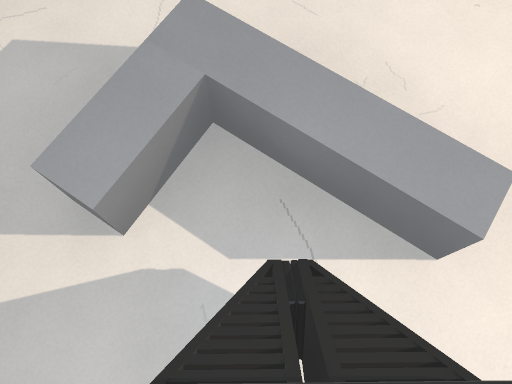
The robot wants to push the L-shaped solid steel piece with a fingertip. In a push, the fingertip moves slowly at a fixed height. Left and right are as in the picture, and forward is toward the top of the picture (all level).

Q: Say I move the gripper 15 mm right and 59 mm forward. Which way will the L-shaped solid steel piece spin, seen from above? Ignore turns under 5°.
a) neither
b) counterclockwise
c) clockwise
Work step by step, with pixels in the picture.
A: The push goes from (288, 286) to (334, 89).
In the picture, it goes mostly up.
The center of mass is at (259, 131). Projected to the push's height, it's at (258, 136).
The push's line passes right of the center of mass.
Pushing up, right of the center of mass, turns it counterclockwise.
Answer: b

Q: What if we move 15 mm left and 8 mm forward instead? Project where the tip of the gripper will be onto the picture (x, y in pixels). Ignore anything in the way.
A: (231, 254)

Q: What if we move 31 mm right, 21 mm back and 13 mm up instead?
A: (443, 380)

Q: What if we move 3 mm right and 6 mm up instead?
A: (302, 283)

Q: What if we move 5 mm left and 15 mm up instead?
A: (270, 278)

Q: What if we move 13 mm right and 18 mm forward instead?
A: (334, 219)
